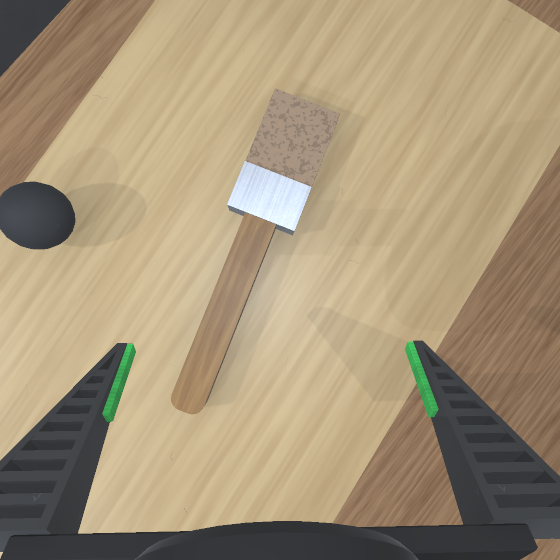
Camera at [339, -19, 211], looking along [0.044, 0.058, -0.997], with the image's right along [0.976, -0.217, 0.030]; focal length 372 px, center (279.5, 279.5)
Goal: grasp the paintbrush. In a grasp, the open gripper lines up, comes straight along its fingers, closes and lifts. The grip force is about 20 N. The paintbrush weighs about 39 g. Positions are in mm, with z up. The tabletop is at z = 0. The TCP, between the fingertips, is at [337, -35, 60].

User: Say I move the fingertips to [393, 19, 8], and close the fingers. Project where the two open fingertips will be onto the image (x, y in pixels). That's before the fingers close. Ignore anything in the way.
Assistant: [252, 217] and [447, 217]

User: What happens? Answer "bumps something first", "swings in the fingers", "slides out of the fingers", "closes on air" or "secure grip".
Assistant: bumps something first

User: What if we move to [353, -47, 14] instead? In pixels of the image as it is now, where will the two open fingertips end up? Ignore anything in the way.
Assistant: [203, 353] and [409, 351]

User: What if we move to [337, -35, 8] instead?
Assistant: [169, 336] and [371, 334]
